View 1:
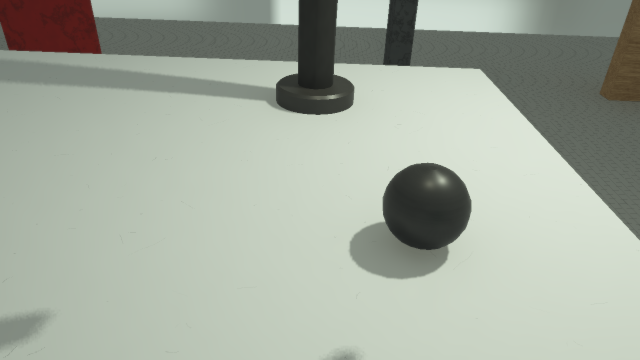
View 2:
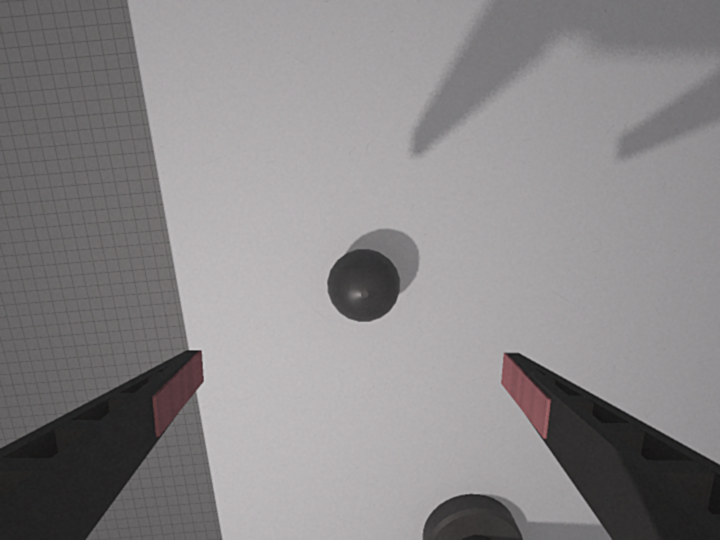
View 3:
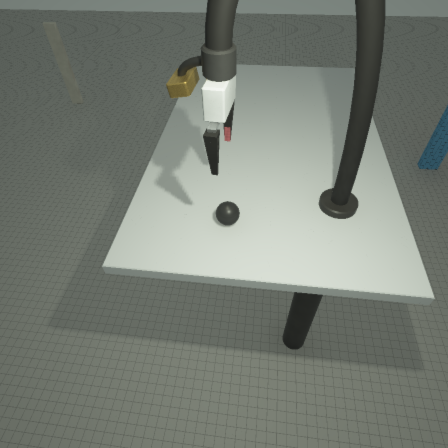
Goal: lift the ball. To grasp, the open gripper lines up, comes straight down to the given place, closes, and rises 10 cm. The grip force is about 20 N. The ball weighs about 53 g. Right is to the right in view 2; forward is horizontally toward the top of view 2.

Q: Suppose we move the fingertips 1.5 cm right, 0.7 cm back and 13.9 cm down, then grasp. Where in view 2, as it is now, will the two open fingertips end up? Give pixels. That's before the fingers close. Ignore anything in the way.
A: (301, 288) and (448, 290)

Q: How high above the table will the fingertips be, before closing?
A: 4.9 cm

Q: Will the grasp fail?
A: Yes

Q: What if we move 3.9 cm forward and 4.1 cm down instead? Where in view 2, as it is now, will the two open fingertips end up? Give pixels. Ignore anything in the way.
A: (233, 238) and (472, 241)

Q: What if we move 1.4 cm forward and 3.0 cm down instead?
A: (228, 302) and (477, 305)
